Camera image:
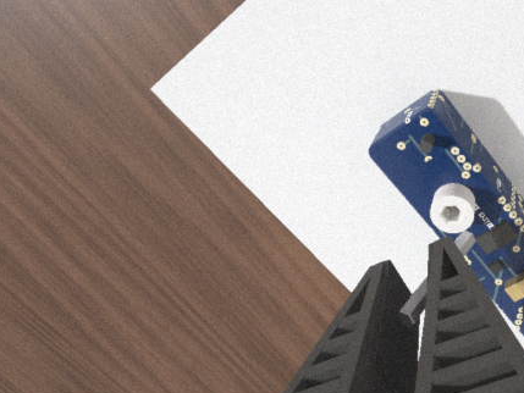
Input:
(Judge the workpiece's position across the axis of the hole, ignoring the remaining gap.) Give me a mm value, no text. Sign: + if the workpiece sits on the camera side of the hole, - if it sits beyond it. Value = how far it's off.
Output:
-4.5
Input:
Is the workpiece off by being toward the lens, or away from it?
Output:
Away from the lens, 4.5 mm.
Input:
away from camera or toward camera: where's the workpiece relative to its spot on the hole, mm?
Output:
away from camera, 4.5 mm
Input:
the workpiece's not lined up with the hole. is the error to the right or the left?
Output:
to the right
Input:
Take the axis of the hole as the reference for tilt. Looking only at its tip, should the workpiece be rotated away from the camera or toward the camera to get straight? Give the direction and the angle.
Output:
Away from the camera, 4°
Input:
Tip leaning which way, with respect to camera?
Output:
Toward the camera.
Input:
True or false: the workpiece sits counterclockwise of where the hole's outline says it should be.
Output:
False.
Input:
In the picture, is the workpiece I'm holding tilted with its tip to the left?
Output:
No
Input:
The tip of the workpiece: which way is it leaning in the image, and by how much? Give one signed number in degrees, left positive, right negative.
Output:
-20°
